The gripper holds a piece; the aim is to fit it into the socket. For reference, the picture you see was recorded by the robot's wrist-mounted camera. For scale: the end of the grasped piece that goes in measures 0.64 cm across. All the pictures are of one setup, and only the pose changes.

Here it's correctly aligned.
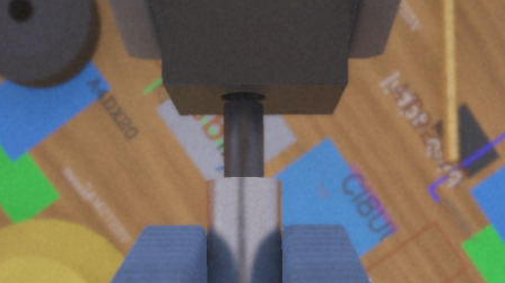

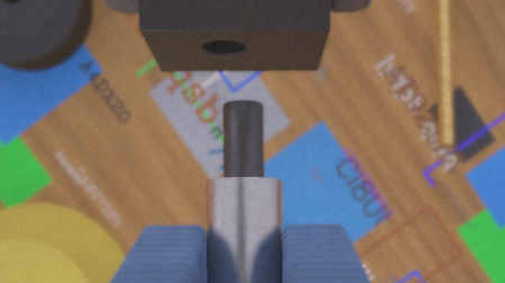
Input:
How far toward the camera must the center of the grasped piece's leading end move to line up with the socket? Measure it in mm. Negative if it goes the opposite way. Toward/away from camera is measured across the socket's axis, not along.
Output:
1.9
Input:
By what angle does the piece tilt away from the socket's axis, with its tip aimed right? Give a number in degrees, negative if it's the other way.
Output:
0
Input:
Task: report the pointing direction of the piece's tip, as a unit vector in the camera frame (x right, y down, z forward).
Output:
[-0.01, -1.00, -0.05]

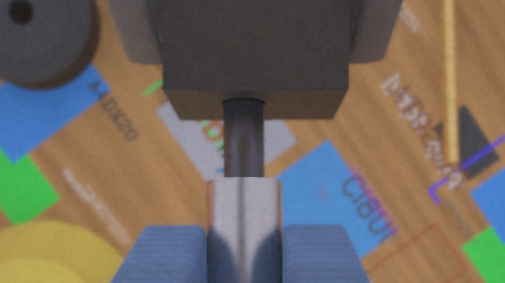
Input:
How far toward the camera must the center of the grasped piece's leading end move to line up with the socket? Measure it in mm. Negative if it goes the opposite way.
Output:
0.0
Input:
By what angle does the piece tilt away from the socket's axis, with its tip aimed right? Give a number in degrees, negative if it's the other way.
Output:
0
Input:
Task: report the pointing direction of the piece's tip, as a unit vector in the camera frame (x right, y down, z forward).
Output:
[-0.01, -1.00, -0.05]
